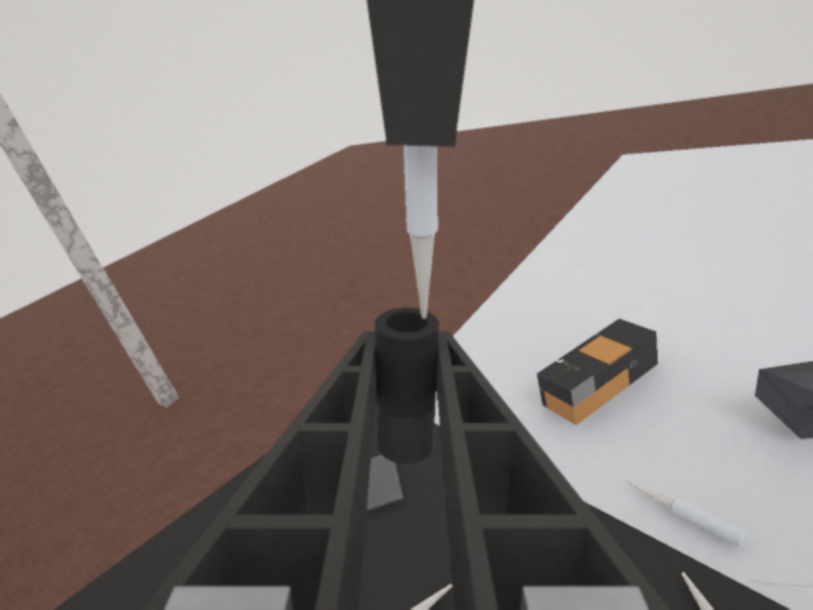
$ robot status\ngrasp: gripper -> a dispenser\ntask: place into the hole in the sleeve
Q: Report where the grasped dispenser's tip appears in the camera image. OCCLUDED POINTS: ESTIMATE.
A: (424, 317)
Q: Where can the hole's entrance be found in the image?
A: (406, 321)
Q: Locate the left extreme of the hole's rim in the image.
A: (385, 321)
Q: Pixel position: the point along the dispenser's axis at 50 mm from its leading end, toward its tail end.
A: (420, 160)
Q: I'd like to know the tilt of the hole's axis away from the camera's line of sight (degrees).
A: 61 degrees
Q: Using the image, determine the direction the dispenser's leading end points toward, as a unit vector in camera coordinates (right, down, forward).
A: [0.04, 0.83, 0.56]
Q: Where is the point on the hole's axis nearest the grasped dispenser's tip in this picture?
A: (406, 315)
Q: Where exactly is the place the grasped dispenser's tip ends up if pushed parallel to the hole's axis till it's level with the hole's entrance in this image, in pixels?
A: (423, 323)
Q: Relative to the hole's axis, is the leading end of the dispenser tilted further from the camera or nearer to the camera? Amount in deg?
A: further, 7 degrees
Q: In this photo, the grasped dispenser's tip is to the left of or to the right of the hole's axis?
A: right
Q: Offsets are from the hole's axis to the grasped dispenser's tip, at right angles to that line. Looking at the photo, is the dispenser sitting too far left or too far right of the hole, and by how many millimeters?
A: Too far right, 5.4 mm
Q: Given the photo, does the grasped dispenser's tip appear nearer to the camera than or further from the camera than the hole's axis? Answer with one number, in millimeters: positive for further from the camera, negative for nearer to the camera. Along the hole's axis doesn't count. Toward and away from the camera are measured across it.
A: -0.7
